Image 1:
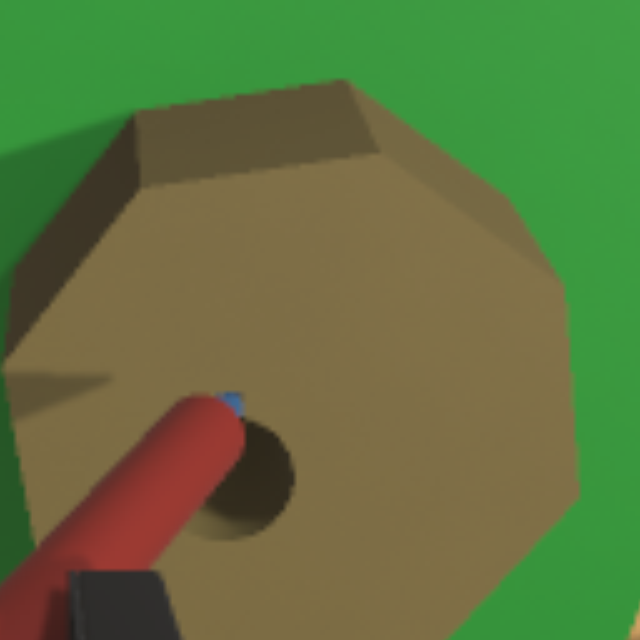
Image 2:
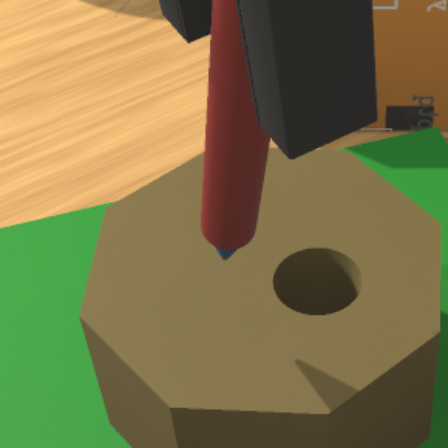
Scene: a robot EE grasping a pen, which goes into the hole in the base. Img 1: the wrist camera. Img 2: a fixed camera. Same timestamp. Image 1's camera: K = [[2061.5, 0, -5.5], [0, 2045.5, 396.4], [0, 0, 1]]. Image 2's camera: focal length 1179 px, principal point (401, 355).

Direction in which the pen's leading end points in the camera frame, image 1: [0.38, -0.31, 0.87]
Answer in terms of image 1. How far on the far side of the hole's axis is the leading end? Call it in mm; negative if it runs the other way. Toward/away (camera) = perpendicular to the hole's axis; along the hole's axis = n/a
-16.3
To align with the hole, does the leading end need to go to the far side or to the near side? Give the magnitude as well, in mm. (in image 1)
16.3 mm to the far side
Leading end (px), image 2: (225, 258)
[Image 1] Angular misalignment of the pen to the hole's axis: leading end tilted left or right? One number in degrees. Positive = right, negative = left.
19
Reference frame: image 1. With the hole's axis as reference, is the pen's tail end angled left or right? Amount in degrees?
19° left
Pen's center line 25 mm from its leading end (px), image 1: (161, 481)
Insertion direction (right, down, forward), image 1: [0.05, -0.38, 0.92]
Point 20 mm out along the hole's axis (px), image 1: (236, 562)
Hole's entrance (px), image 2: (317, 280)
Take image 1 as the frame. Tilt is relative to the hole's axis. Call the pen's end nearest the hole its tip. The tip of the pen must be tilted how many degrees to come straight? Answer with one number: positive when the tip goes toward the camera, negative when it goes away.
+6°
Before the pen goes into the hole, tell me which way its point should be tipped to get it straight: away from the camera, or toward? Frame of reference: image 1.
Toward
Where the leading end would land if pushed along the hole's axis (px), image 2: (232, 321)
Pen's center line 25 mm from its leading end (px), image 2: (232, 183)
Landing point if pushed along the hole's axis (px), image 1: (229, 339)
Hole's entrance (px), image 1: (224, 479)
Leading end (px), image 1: (238, 394)
